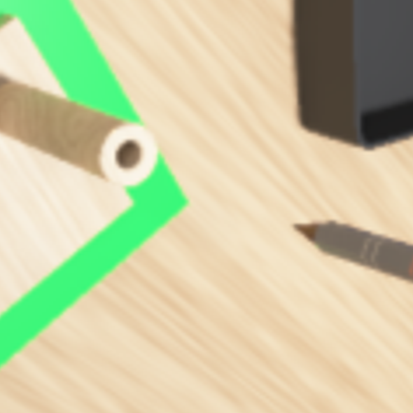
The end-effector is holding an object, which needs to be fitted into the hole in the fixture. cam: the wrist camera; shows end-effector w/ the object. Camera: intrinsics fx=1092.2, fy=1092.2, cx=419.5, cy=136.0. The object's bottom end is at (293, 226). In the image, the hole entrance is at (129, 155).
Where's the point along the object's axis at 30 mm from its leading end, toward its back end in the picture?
(390, 256)

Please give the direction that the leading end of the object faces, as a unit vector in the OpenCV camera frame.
[-0.72, -0.15, 0.68]

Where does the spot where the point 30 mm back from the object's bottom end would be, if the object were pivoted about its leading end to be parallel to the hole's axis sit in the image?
(389, 264)

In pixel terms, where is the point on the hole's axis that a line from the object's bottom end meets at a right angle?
(304, 225)

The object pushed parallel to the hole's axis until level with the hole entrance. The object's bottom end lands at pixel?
(119, 155)

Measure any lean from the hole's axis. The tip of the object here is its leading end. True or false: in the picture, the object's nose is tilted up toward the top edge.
False

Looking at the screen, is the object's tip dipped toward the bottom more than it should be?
Yes

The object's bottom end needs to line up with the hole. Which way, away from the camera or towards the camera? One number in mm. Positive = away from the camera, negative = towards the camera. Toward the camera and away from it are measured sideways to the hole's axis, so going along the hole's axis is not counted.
2.9

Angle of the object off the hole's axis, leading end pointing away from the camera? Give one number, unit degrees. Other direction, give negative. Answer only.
1
